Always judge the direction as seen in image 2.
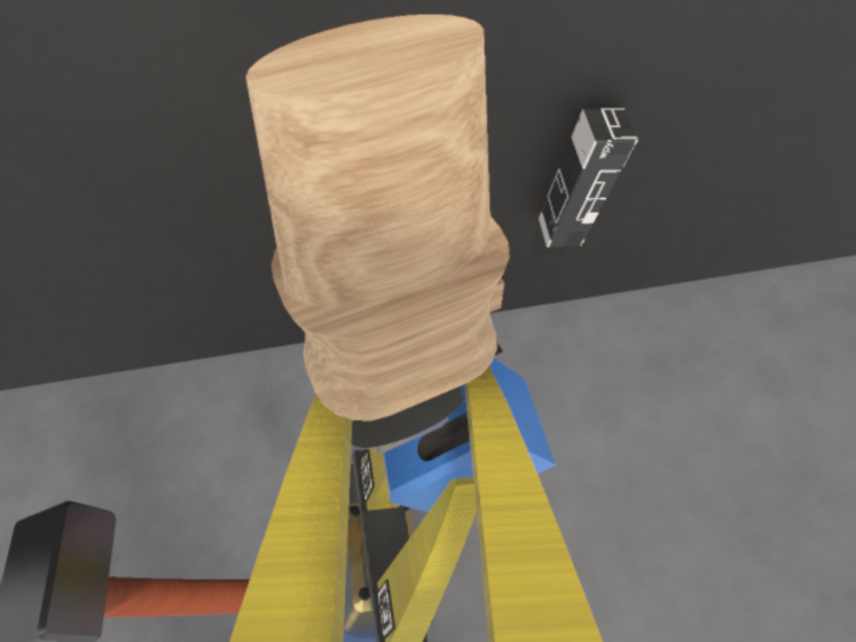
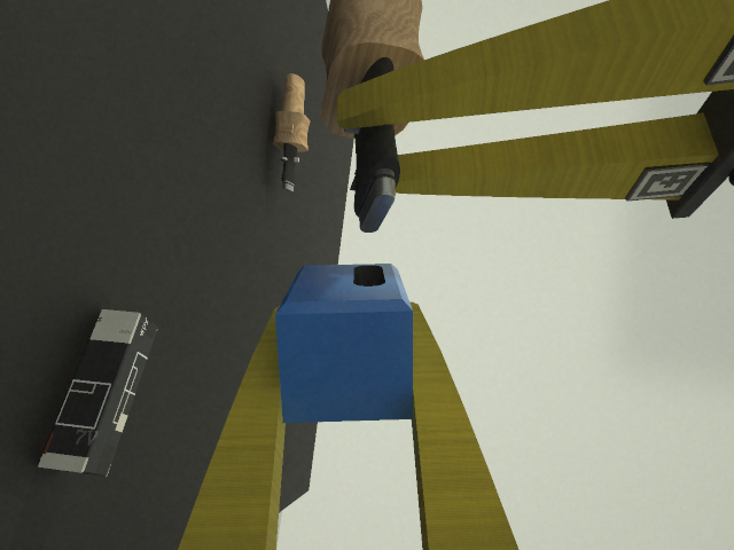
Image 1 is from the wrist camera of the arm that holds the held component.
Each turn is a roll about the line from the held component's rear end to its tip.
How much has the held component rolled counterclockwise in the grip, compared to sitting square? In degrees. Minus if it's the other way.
-23
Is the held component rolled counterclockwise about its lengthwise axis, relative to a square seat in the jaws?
no
